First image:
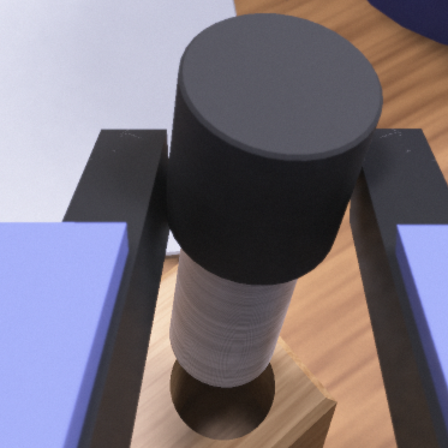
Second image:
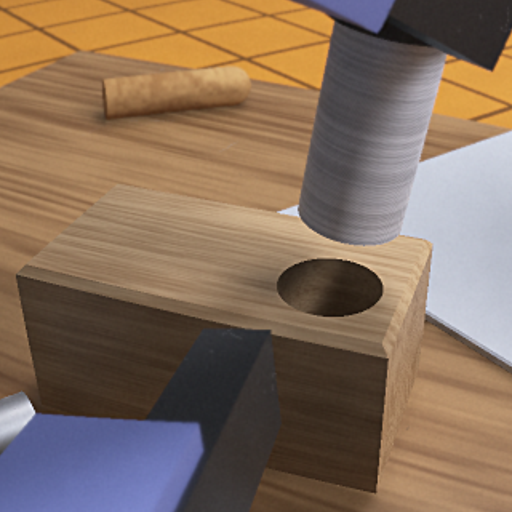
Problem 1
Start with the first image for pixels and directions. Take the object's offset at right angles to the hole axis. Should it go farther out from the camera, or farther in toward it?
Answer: Farther in toward the camera, 3.9 mm.
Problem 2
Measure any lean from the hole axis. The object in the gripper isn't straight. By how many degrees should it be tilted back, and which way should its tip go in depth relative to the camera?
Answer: 5°, tip away from the camera
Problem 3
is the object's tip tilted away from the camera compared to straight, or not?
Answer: no
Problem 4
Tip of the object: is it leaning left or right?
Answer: Left.
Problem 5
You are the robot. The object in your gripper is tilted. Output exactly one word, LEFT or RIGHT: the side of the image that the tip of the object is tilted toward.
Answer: LEFT
